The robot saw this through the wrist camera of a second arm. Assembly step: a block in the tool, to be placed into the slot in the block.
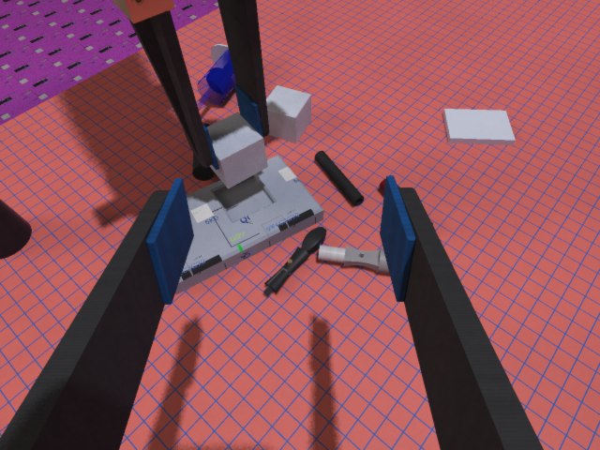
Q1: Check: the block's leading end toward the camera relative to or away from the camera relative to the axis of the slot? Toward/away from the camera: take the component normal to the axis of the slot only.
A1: Away
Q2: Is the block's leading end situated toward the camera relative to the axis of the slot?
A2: No
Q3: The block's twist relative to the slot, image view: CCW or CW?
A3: CCW
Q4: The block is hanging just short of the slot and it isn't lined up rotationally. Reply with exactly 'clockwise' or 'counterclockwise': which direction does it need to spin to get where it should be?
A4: clockwise
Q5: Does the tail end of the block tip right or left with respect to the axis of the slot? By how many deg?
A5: 2° left
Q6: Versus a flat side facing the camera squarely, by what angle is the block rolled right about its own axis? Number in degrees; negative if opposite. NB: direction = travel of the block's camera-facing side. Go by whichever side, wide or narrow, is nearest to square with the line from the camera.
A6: 20
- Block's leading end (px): (236, 164)
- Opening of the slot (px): (243, 195)
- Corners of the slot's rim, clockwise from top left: (213, 190), (253, 172), (274, 201), (232, 220)
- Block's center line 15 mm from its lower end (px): (232, 147)
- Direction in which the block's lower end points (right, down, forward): [0.05, 0.58, 0.81]
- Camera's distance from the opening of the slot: 28.1 cm
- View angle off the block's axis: 44°
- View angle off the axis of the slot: 40°
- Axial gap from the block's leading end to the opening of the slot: 19.8 mm
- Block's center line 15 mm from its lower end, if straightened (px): (233, 146)
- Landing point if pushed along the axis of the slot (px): (240, 185)
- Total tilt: 2°
